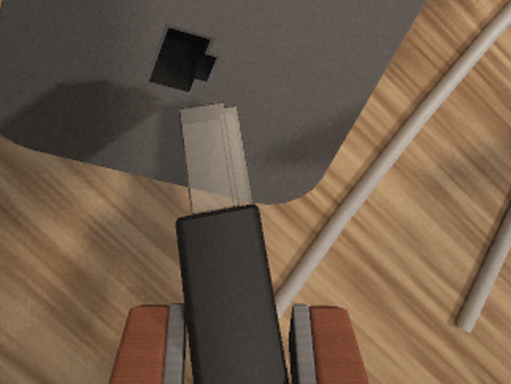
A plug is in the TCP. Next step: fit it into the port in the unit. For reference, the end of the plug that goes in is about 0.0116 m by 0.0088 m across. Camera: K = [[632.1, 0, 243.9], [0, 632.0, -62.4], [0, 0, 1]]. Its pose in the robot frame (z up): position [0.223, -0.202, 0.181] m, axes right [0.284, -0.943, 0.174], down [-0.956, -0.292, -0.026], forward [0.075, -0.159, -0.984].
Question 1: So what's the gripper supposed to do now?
Swing the plug's rear end 14 deg left and 32 deg closer to the camera, pivoting on its tip. Turn it 17 deg clockwise, as seen from its rear end. Shift the plug 4.5 mm left and 1.7 mm closer to the camera. Then push it straight in.
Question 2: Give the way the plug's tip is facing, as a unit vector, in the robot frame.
[0.81, 0.34, -0.47]
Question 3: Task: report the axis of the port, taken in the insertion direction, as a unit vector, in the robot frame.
[0.52, 0.00, -0.85]
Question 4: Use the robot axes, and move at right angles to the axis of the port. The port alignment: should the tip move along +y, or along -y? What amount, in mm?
+y, 4.7 mm
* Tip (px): (200, 114)
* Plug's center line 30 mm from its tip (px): (231, 332)
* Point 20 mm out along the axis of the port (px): (166, 150)
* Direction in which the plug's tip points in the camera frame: [-0.17, -0.87, 0.47]
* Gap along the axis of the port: 10.4 mm
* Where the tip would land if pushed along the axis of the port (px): (204, 71)
